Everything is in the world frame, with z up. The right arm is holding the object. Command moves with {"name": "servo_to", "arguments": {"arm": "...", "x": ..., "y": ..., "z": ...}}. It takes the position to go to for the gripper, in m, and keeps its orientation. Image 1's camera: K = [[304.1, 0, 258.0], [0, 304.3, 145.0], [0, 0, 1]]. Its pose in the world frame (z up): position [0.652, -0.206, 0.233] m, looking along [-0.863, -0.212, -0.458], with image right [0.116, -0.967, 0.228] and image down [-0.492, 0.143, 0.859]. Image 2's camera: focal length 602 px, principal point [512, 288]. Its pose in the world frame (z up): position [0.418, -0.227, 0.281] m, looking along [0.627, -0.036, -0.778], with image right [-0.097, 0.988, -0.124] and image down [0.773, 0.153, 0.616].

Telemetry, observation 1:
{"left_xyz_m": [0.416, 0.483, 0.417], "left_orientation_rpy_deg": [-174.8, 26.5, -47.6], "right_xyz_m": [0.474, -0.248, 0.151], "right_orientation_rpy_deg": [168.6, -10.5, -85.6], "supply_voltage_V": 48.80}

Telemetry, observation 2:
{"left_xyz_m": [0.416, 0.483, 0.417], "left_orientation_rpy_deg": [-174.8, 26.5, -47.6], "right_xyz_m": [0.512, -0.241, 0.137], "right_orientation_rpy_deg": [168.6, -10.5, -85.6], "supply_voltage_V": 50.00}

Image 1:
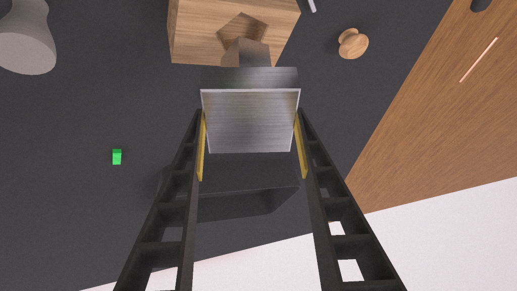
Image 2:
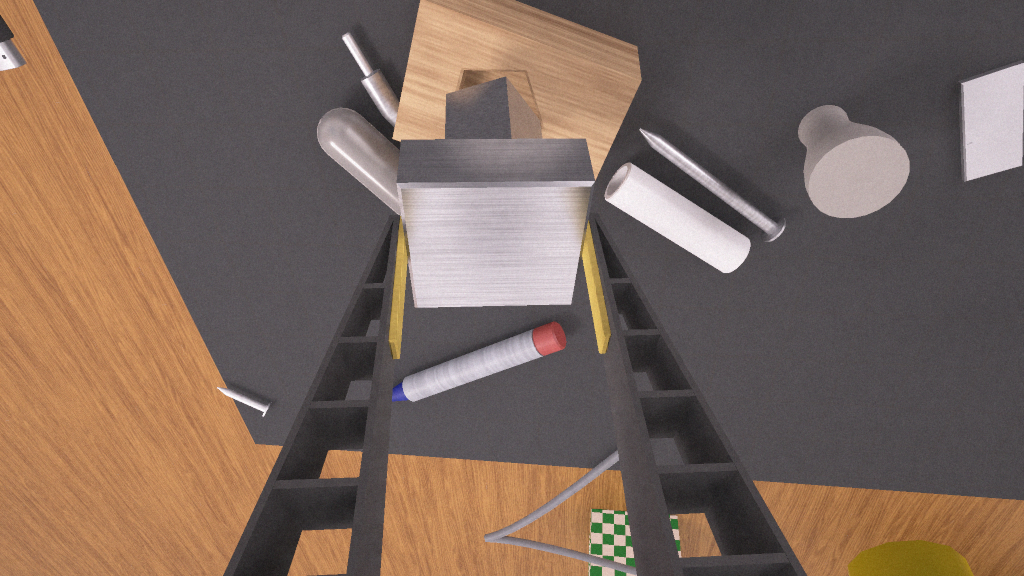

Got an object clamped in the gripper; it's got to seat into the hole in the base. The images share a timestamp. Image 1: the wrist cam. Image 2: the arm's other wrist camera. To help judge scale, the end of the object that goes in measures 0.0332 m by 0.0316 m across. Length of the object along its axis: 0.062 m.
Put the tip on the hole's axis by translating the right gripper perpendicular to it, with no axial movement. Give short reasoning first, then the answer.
Now at [0.512, -0.241, 0.137]
Move by [0.004, 0.000, 0.000]
x: 0.512 + 0.004 = 0.516
y: -0.241 + 0.000 = -0.241
z: 0.137 + 0.000 = 0.137
=> {"name": "servo_to", "arguments": {"arm": "right", "x": 0.516, "y": -0.241, "z": 0.137}}
